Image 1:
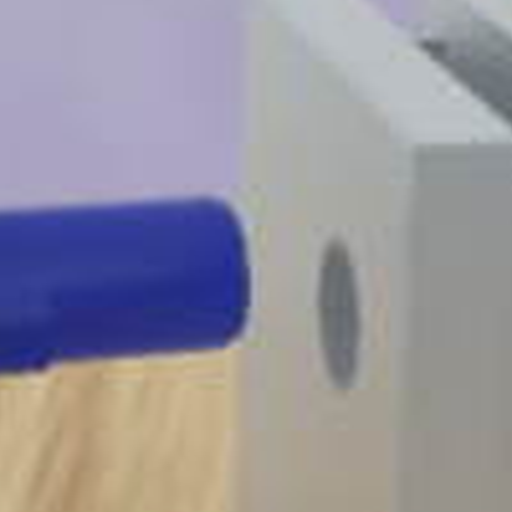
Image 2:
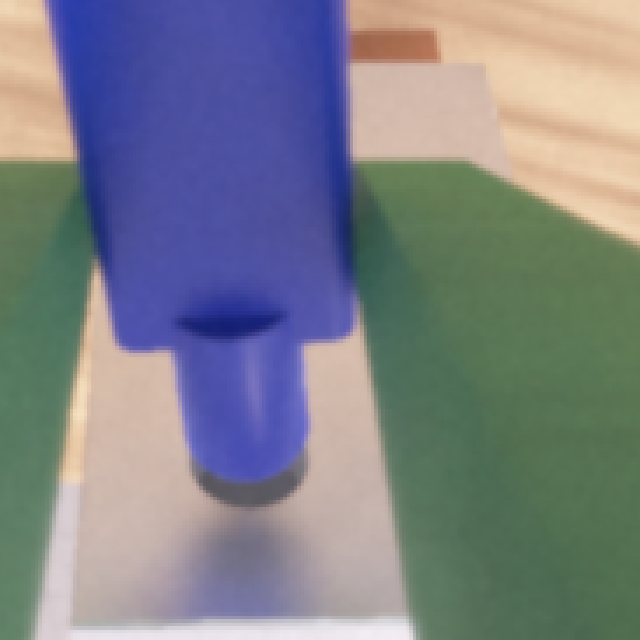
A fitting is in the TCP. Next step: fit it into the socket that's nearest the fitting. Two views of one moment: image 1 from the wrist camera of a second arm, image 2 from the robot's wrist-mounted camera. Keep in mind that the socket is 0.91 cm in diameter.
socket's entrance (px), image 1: (338, 315)
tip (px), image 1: (229, 272)
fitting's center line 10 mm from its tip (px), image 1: (57, 285)
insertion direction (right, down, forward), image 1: [0.97, -0.08, 0.23]
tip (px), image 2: (247, 435)
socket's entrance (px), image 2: (248, 457)
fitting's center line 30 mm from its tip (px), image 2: (209, 108)
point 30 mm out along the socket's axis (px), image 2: (254, 158)
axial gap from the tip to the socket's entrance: 6.7 mm
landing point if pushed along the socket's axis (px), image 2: (246, 491)
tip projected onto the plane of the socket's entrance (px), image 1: (341, 266)
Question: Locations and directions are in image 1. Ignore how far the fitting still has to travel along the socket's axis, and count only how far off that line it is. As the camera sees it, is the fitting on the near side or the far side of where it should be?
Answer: the near side
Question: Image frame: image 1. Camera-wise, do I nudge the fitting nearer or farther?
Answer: farther
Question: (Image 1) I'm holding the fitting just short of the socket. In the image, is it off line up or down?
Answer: up
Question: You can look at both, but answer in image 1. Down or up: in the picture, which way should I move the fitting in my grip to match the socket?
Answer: down
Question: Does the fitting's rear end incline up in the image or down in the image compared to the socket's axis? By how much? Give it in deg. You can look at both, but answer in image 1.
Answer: down, 1.3°
